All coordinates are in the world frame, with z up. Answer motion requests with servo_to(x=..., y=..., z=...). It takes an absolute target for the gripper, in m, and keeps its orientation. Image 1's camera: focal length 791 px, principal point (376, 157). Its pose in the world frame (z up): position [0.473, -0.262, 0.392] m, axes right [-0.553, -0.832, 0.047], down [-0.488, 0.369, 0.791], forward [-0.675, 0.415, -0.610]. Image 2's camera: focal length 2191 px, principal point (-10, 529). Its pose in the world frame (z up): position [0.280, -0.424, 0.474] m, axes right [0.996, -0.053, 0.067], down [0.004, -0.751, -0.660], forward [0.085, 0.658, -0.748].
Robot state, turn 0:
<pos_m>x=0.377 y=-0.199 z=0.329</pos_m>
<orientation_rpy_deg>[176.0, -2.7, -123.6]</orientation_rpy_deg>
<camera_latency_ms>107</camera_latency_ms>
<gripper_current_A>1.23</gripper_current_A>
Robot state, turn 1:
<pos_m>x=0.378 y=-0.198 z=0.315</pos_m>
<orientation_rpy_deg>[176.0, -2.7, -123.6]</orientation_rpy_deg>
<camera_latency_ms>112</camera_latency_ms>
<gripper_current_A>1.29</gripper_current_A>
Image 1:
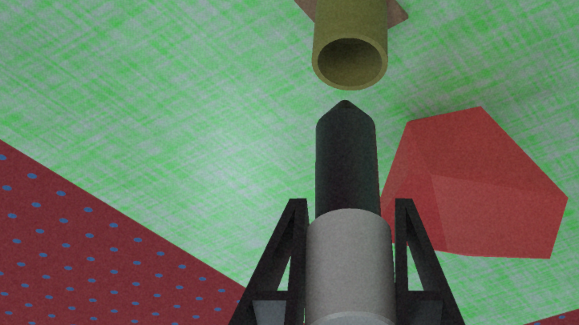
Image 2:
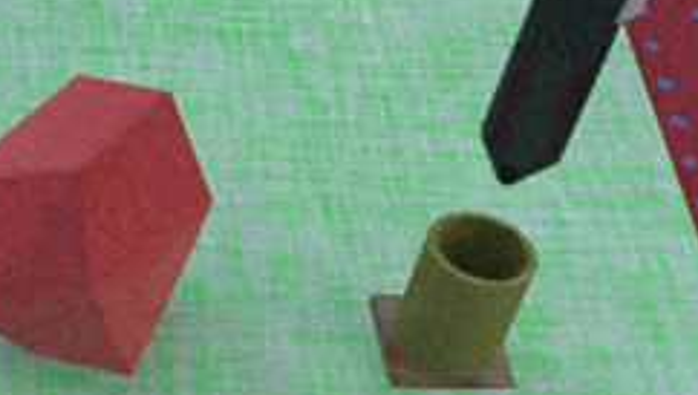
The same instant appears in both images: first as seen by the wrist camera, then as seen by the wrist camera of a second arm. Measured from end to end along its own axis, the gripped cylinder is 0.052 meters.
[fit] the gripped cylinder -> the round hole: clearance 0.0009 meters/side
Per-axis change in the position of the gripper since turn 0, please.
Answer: x=0.001 y=0.001 z=-0.014

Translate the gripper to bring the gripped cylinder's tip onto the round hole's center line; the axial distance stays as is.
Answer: servo_to(x=0.378, y=-0.199, z=0.315)
